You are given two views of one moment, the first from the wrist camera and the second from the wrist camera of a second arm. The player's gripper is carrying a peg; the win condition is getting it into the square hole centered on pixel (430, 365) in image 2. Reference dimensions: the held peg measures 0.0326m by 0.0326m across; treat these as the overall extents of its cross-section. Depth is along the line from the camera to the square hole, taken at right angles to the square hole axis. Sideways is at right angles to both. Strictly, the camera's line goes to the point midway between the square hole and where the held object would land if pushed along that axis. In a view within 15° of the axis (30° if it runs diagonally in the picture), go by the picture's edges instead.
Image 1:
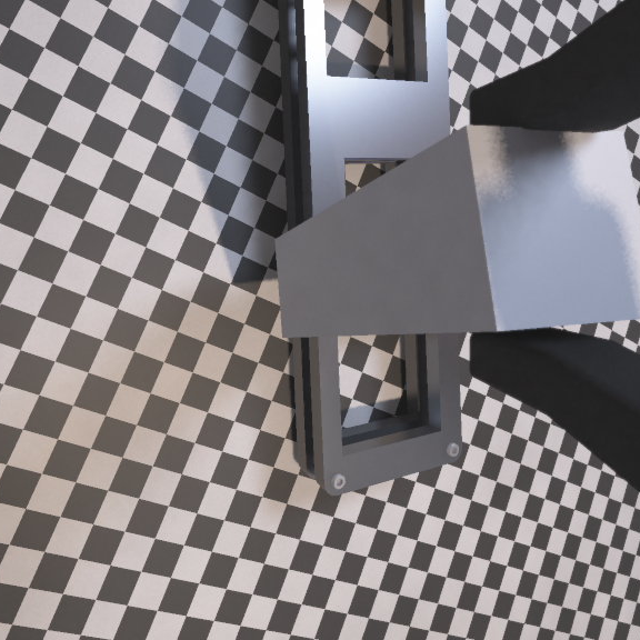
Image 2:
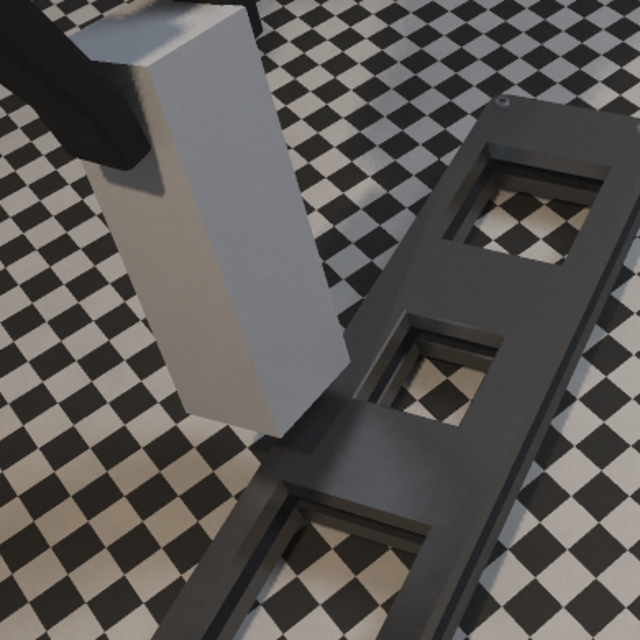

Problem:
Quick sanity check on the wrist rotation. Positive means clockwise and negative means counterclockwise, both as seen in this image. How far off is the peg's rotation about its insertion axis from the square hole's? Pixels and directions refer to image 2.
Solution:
3°

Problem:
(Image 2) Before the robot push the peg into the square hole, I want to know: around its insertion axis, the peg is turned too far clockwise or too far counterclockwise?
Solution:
Too far clockwise

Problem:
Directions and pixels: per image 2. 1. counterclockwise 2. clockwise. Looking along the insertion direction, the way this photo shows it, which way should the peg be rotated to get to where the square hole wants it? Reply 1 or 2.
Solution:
1

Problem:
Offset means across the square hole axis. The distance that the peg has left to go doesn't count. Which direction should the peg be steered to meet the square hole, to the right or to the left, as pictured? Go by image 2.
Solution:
It should be steered to the right.

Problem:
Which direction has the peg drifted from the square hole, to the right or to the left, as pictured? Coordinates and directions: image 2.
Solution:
It has drifted to the left.

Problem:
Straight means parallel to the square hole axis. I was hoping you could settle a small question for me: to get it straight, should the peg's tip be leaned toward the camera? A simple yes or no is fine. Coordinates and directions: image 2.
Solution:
No
